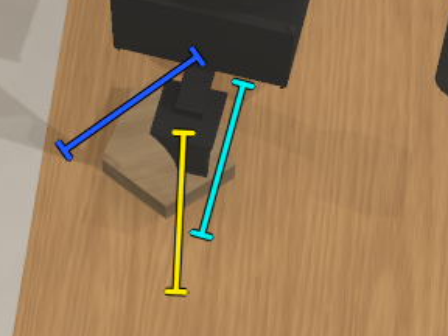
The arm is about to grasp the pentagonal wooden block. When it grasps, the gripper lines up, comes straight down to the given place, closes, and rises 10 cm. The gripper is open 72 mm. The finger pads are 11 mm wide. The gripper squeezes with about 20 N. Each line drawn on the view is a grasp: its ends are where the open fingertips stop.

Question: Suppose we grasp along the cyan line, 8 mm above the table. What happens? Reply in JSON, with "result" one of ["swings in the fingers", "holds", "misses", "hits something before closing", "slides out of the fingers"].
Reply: {"result": "slides out of the fingers"}
